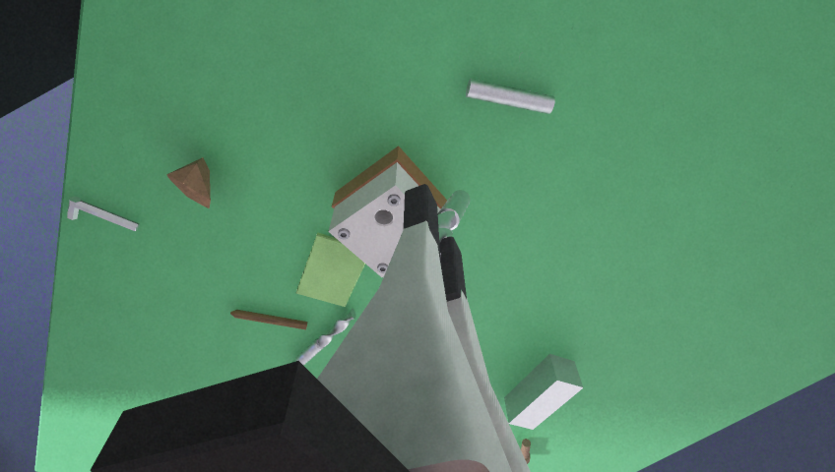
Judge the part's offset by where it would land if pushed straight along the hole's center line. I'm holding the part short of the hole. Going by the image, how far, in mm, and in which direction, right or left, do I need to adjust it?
35.5 mm, left
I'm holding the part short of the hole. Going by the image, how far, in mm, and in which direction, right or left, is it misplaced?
35.5 mm, right
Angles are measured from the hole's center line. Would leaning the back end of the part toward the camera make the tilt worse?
Yes
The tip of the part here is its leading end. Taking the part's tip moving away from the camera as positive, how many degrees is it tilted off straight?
20.7°
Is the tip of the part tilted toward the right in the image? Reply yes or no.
yes
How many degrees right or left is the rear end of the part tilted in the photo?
13.2° left.
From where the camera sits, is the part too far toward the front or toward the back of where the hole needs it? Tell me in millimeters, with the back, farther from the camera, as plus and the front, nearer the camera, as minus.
-18.5 mm
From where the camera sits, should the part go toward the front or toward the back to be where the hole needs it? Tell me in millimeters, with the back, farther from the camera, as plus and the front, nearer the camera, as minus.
+18.5 mm
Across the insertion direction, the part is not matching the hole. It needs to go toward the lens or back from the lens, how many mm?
Back from the lens, 18.5 mm.
